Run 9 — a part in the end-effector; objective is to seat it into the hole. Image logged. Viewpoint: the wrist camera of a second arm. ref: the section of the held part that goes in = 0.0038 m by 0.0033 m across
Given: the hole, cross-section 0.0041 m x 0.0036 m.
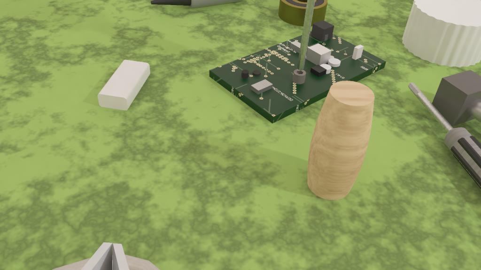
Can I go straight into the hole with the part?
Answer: No. Twist the part 11 deg counterclockwise, as seen from its tail end. Then slide it straight in.
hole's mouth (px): (299, 72)
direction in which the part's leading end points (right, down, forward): [-0.05, 0.77, 0.64]
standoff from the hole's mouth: 2.3 mm
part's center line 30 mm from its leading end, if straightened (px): (308, 19)
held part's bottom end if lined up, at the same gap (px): (300, 68)
